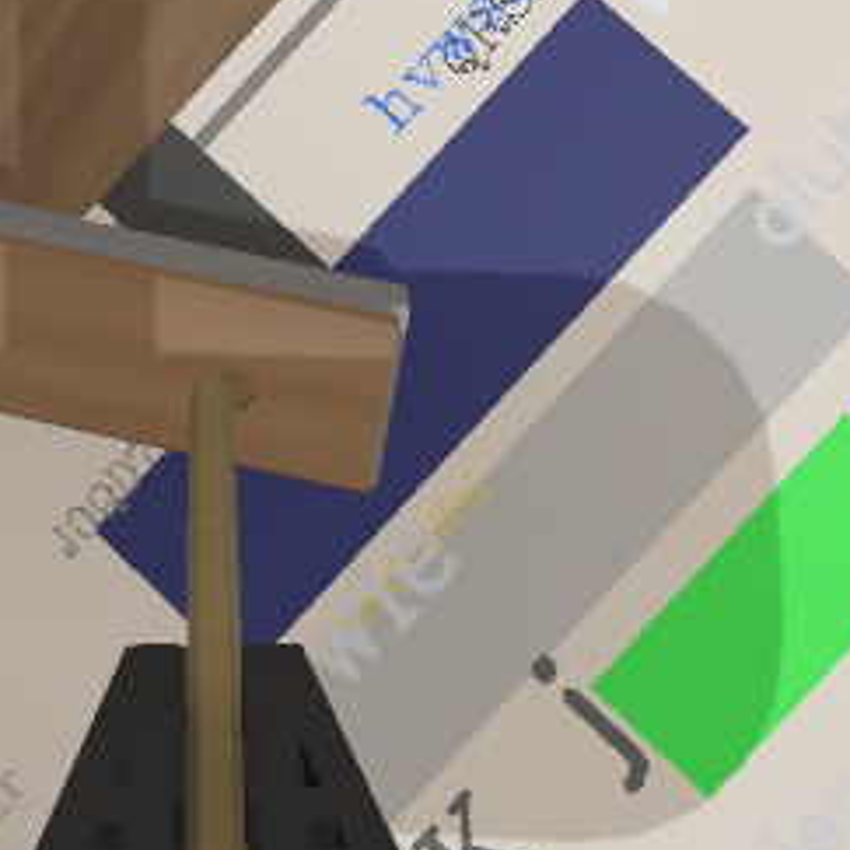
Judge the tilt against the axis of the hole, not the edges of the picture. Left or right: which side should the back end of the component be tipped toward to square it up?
Left
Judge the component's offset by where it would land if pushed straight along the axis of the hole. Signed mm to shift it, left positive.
-2.0 mm
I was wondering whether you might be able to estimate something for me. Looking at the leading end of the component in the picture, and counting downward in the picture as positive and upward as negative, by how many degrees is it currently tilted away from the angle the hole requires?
-19.3°
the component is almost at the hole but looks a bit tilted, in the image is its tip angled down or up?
its tip is angled up.
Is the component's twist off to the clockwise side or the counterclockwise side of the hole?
counterclockwise
